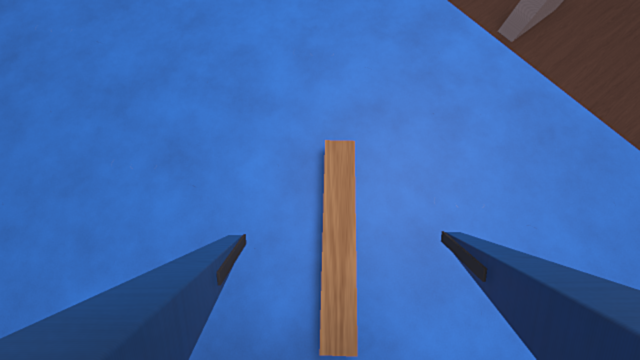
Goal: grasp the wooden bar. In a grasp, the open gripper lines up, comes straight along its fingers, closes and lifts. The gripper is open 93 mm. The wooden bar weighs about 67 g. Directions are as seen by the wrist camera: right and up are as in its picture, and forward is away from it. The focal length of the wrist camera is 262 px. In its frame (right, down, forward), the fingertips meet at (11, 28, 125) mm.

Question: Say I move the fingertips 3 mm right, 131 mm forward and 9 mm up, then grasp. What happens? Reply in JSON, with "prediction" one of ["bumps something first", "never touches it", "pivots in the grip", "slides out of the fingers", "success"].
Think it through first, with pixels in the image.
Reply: Open fingertips: (286, 199) and (381, 197)
Their height above the table: 11 mm
Way in: clear.
The fingers overlap it by 11 mm from their tips.
Width at the pads: 29 mm
Once gripped, the pads press on it head-on.
Weight: about 67 g
Center of mass: (338, 235)
The pads can hold that.
Answer: {"prediction": "success"}

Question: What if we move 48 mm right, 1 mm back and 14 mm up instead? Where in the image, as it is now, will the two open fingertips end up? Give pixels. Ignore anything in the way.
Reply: (346, 210) and (543, 207)

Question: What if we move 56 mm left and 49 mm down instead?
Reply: (128, 340) and (322, 338)

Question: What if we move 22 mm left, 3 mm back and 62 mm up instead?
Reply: (198, 107) and (397, 104)

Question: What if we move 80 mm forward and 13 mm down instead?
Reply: (275, 232) and (393, 230)
